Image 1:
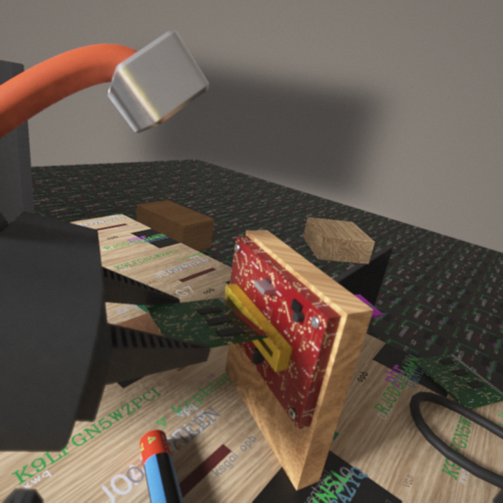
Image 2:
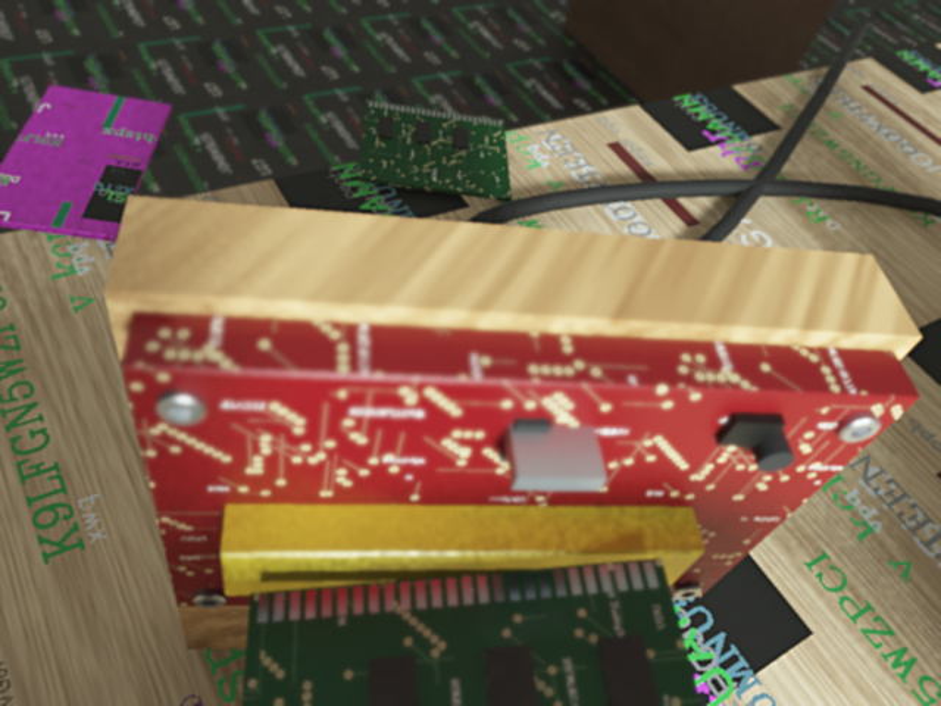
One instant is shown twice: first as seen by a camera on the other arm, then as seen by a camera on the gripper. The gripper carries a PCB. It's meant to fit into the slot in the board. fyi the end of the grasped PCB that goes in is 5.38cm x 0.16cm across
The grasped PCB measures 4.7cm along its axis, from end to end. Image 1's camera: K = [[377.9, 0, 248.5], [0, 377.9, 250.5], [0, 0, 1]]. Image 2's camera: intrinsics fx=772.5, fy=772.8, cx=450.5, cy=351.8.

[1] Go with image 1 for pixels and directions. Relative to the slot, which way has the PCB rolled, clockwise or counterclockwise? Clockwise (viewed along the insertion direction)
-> counterclockwise
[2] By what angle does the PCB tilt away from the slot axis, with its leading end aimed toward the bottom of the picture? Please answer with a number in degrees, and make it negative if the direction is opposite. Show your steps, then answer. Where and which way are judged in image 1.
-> Leading end at (243, 315)
30 mm back along its center line: (190, 322)
If it were straight, that would be at (190, 322)
The difference has a component of 0.0 px toward the top of the picture
At about 1.99 px/mm, that's 0.0 / 1.99 = 0.0 mm
Its tail end leans asin(0.0 / 30) = 0° that way
Final answer: 0
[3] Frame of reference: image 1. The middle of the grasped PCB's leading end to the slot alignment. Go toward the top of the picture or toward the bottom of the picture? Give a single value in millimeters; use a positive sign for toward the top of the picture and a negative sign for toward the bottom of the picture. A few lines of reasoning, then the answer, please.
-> Leading end at (243, 315), slot at (247, 323)
Gap along the axis ≈ 2.0 mm
Pushed straight in, it lands at (246, 314)
Its miss has a component of 8.6 px toward the top of the picture
Scale that way ≈ 1.85 px/mm
Offset = 8.6 / 1.85 = 4.6 mm
Final answer: -4.6
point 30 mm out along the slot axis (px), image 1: (195, 331)
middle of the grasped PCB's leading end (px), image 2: (458, 577)
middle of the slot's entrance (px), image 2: (469, 574)
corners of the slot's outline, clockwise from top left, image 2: (260, 571), (661, 567), (652, 576), (260, 582)
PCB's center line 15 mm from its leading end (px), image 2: (470, 697)
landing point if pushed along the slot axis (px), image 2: (457, 562)
